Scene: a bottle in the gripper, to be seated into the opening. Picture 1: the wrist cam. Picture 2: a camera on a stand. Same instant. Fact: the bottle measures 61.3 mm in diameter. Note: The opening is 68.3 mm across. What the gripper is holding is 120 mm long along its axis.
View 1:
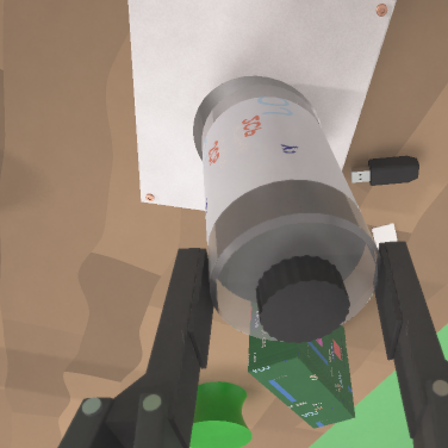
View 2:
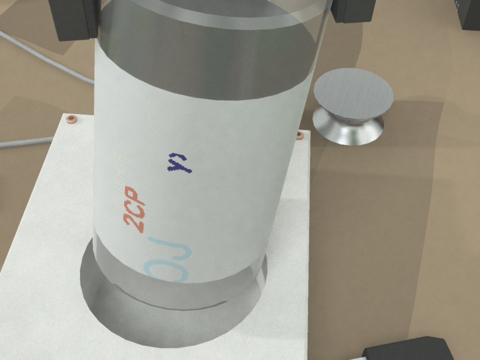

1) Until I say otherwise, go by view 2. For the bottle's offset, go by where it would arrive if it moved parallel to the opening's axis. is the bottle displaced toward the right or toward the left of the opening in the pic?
toward the right
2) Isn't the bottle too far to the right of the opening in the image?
Yes
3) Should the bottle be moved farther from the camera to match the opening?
No
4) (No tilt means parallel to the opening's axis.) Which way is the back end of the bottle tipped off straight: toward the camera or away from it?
The back end is tipped away from the camera.
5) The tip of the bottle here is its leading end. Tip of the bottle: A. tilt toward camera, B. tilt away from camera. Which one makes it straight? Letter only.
B
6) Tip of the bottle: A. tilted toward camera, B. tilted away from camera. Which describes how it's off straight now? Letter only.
A
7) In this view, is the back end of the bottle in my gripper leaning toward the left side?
No
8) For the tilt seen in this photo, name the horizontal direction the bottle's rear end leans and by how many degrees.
Right, 8°
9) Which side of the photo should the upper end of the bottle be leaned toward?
The left.
